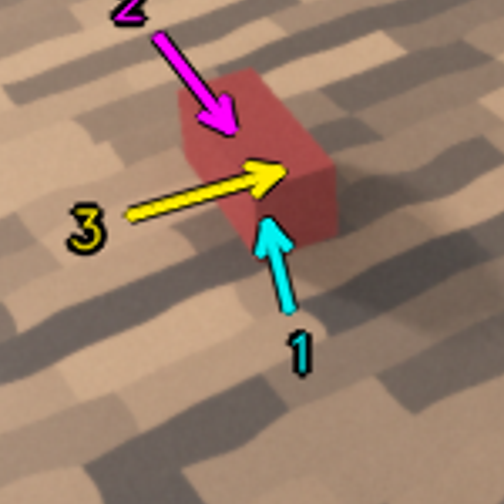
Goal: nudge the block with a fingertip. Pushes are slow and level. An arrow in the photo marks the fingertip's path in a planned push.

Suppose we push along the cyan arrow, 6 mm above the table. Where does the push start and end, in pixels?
From (288, 308) to (267, 223)

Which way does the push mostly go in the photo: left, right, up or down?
up

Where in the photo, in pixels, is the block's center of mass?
(255, 160)

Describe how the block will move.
It slides along with almost no turn.
